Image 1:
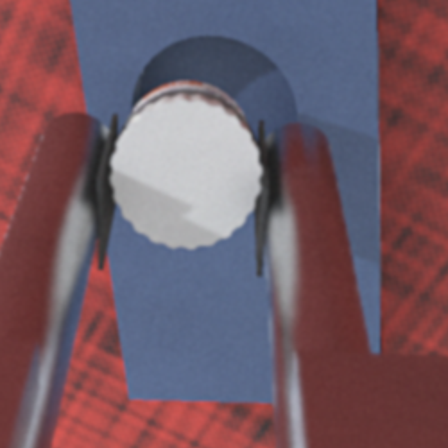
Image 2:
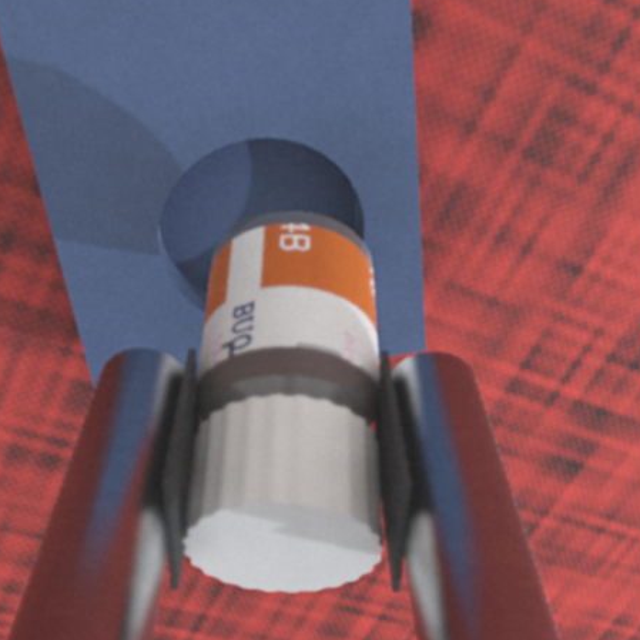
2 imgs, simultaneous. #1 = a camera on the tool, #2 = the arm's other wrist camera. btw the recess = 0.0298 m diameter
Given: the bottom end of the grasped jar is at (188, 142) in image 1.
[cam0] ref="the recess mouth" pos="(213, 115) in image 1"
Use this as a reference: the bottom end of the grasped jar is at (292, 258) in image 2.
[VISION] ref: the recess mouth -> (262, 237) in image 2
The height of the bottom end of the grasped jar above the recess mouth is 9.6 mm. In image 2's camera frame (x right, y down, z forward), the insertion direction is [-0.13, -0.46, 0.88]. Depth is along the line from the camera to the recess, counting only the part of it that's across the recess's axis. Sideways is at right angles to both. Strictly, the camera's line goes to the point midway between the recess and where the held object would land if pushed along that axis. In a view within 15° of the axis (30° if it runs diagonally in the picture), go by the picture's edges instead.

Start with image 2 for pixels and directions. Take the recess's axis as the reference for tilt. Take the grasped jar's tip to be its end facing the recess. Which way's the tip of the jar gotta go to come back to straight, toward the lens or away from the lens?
Away
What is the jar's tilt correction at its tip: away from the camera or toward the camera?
The tip needs 17° away from the camera.
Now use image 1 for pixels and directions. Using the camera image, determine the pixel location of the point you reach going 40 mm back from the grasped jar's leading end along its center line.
(186, 174)
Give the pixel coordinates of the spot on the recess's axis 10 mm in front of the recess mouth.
(205, 139)
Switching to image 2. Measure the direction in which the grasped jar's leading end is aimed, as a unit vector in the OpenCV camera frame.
[0.03, -0.72, 0.69]
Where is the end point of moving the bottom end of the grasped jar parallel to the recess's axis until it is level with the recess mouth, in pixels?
(283, 228)
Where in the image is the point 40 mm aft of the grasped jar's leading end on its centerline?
(283, 541)
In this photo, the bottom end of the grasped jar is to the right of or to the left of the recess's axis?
Right
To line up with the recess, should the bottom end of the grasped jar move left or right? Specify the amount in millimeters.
Left, 3.2 mm
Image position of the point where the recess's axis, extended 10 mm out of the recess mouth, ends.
(270, 268)
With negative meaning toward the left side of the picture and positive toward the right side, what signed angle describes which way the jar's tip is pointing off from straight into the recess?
+13°
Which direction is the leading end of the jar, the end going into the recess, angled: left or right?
right
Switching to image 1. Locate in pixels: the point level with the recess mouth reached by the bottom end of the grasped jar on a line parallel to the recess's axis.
(197, 120)
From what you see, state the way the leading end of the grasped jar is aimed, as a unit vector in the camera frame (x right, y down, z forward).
[-0.05, -0.17, 0.98]
